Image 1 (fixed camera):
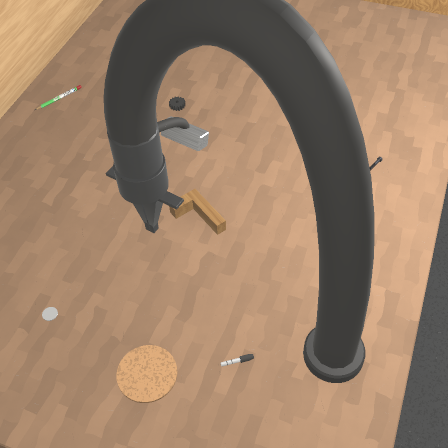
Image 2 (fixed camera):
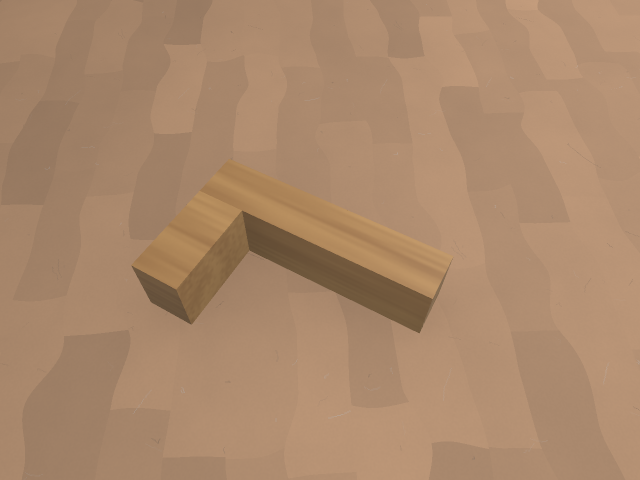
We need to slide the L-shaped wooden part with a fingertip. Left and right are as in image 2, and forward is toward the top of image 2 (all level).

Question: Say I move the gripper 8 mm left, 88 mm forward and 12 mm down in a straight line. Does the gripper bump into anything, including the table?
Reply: No
